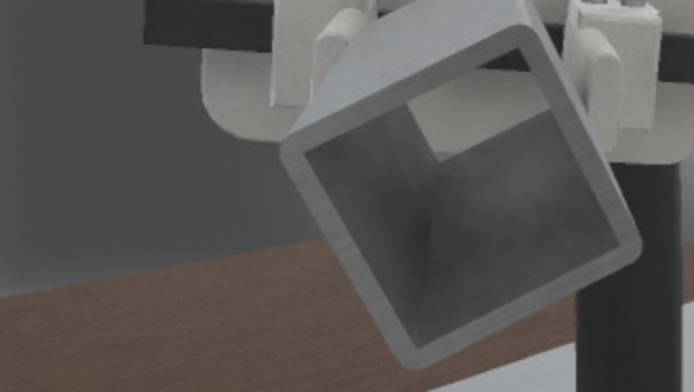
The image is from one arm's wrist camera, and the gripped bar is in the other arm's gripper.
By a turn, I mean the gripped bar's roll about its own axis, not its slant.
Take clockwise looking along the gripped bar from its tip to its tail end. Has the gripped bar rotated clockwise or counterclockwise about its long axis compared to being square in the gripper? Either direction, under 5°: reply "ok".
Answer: Counterclockwise
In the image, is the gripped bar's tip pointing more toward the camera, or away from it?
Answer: Toward
